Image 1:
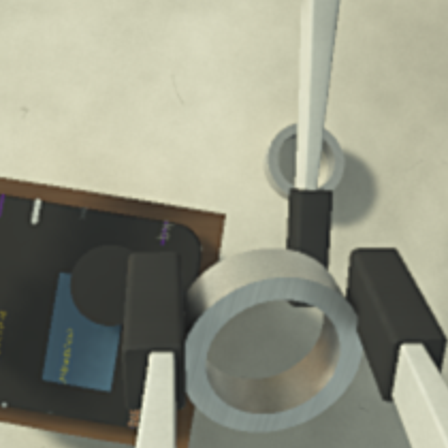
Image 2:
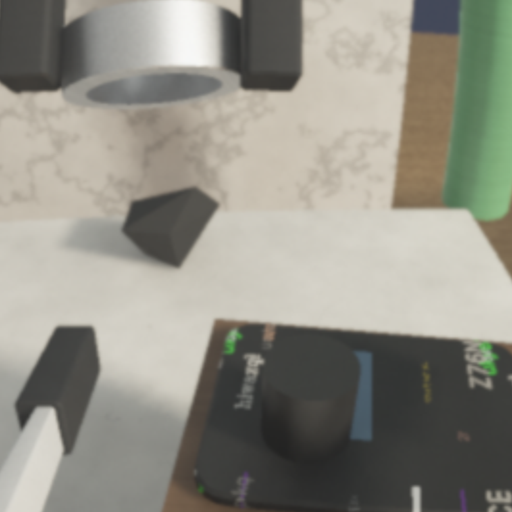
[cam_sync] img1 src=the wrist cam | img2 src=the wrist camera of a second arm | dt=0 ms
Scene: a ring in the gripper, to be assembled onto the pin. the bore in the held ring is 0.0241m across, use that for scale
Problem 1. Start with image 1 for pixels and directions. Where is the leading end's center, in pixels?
(261, 326)

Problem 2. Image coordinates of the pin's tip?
(110, 285)

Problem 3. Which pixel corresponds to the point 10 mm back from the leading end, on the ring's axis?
(272, 356)

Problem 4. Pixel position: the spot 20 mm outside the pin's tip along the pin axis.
(108, 282)

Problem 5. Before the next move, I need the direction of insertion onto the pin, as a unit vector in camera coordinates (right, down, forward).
[-0.02, 0.07, 1.00]

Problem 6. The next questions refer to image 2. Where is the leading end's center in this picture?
(154, 90)

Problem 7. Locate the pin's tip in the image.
(311, 365)

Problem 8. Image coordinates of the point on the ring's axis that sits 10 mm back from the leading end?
(150, 37)

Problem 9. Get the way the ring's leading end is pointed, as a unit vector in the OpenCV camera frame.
[0.08, 0.99, 0.14]

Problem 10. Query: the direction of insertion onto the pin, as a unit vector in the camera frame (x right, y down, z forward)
[0.01, 0.78, 0.63]

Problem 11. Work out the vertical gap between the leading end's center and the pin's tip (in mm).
57.0

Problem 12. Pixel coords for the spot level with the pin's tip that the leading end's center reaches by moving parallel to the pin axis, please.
(174, 339)

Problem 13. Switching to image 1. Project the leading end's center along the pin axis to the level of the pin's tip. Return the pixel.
(224, 322)

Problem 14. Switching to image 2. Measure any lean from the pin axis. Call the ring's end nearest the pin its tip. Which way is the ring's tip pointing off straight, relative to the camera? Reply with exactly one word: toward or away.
toward

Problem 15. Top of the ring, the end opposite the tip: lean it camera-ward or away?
Camera-ward

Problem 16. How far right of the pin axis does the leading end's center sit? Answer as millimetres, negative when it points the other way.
-29.6

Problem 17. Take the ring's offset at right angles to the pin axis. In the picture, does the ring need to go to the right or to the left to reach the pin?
It needs to go to the right.

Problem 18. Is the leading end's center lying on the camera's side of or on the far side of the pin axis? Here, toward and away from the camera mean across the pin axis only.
far side

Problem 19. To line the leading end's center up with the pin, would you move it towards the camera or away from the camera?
towards
